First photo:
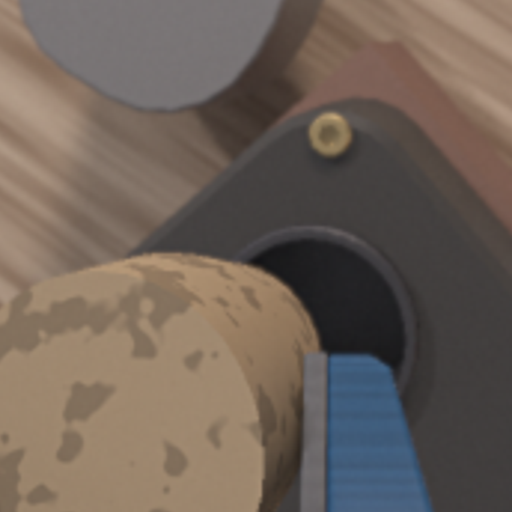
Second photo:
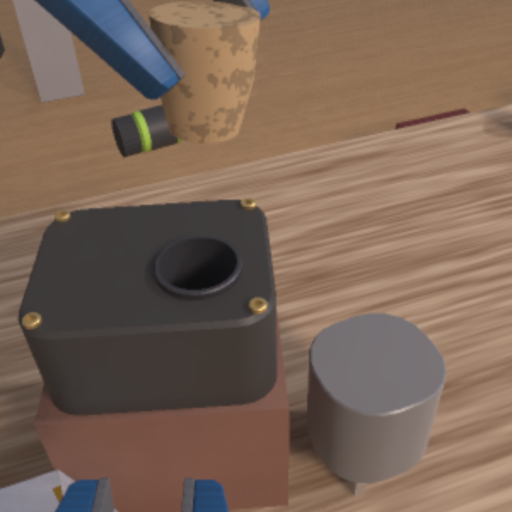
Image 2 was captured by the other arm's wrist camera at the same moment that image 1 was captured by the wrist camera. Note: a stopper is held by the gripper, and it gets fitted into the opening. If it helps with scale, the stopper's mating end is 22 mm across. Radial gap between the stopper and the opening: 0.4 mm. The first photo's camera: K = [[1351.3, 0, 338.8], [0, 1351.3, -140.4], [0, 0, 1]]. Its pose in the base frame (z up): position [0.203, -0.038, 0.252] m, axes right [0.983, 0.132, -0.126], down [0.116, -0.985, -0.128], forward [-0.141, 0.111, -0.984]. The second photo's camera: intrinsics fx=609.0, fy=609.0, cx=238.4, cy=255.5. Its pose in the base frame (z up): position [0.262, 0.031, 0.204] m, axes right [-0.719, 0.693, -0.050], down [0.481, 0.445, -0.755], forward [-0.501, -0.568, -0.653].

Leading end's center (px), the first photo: [228, 362]
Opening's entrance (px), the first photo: [309, 337]
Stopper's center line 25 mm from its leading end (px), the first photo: [101, 448]
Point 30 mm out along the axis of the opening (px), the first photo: [262, 407]
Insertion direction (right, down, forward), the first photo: [0.13, 0.13, 0.98]
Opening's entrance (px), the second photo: [197, 262]
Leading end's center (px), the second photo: [204, 128]
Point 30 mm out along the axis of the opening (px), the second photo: [186, 174]
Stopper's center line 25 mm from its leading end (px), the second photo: [205, 16]
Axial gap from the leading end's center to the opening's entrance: 45.6 mm
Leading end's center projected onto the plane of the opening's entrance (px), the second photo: [218, 272]
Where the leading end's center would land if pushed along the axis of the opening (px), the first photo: [308, 270]

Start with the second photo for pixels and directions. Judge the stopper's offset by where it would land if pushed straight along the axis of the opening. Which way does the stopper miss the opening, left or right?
right

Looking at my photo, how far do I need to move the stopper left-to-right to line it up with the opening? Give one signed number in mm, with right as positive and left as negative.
-5.5 mm

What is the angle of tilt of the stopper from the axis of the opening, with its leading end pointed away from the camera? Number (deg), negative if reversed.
-6

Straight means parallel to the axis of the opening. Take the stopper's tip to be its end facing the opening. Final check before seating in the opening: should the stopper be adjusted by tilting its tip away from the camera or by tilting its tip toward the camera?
It should be adjusted by tilting its tip 6° away from the camera.

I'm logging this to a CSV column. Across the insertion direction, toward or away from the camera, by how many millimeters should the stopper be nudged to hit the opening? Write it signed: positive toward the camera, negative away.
-5.3

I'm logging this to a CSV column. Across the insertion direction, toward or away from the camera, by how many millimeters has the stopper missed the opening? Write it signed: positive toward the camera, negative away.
5.3

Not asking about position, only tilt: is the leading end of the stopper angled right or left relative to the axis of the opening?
Left

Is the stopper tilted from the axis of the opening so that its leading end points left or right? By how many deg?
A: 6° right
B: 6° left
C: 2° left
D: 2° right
B

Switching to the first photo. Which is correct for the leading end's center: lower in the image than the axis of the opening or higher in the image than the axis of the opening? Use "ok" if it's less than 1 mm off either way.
Higher
